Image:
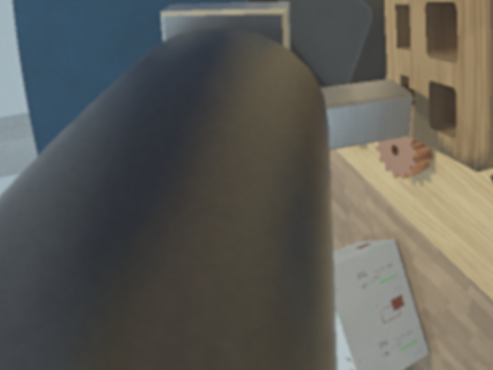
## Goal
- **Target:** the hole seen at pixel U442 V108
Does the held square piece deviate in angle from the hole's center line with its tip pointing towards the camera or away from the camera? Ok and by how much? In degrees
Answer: 0°

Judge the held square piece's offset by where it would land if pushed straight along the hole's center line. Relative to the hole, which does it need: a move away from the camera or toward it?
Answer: toward

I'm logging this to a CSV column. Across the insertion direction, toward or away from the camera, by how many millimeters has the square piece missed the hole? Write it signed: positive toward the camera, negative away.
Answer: -10

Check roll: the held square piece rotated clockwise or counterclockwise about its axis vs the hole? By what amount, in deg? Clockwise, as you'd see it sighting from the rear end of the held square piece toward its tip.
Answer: 10° clockwise

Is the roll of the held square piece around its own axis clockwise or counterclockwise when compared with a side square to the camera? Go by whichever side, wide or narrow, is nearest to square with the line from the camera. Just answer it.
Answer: clockwise

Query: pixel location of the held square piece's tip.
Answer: (399, 107)

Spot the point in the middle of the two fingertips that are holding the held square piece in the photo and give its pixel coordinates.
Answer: (277, 114)

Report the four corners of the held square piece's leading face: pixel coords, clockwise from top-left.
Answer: (390, 77), (412, 93), (409, 138), (387, 119)

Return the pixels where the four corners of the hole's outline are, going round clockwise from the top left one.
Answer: (428, 79), (456, 88), (456, 139), (428, 127)

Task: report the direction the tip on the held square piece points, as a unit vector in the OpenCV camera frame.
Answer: [0.94, -0.12, 0.31]

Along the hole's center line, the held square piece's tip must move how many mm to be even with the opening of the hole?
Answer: 9 mm

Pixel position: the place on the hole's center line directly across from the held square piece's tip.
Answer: (415, 113)

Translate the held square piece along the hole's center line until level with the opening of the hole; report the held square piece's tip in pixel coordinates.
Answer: (424, 103)
